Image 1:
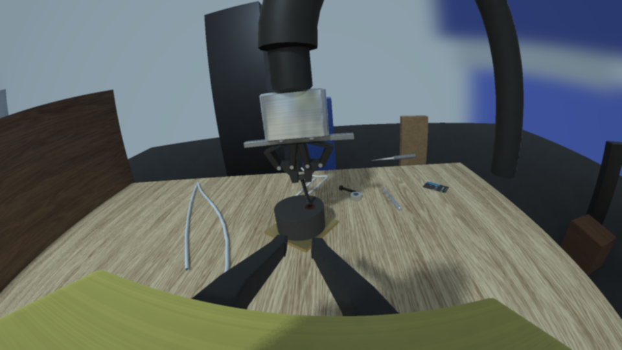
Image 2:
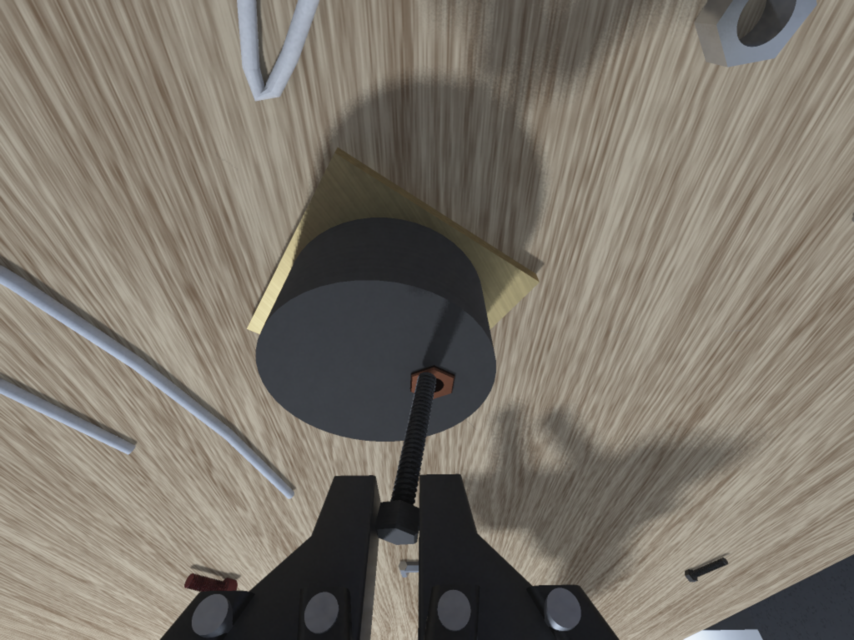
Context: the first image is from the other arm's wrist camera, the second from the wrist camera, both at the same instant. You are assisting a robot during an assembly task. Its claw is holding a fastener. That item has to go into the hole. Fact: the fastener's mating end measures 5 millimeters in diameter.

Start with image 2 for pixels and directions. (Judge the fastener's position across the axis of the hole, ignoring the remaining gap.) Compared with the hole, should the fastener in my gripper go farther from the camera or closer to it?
It should go farther from the camera.
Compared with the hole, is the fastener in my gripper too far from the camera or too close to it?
It's too close to the camera.
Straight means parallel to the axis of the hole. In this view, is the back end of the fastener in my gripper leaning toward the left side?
Yes
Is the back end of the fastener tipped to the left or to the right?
left
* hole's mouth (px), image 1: (309, 205)
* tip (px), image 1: (309, 202)
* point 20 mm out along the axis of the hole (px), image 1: (308, 191)
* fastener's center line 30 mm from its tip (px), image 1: (302, 181)
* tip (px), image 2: (427, 377)
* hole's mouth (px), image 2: (432, 385)
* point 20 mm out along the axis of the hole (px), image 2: (433, 452)
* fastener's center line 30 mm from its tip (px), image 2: (404, 491)
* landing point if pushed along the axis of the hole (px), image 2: (427, 372)
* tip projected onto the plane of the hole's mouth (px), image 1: (309, 204)
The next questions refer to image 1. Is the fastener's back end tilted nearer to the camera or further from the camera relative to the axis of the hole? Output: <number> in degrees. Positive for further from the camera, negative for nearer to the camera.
1
